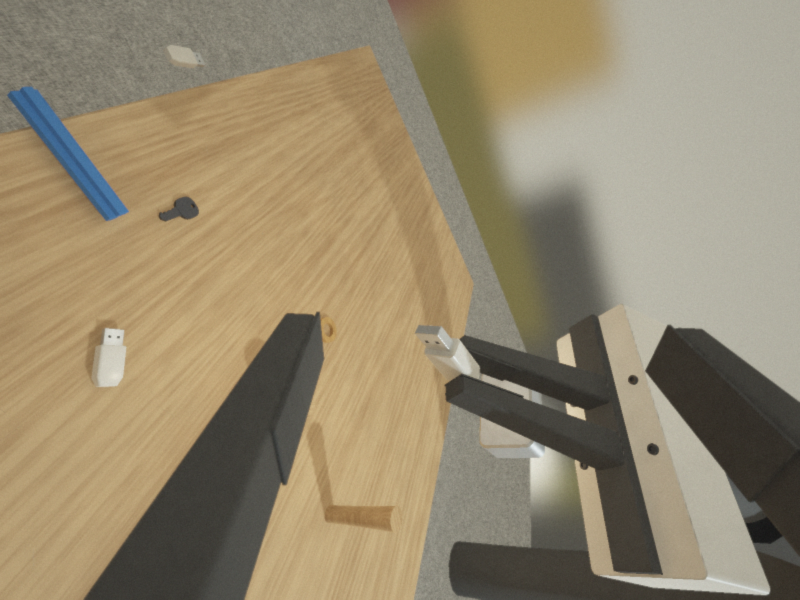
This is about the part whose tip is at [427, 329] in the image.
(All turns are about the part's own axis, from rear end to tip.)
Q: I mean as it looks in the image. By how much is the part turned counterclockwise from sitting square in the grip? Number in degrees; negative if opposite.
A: -17
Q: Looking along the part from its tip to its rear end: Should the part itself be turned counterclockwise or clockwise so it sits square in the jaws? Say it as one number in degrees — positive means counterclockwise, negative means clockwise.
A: 17
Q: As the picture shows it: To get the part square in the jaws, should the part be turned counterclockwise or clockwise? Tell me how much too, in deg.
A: 17° counterclockwise
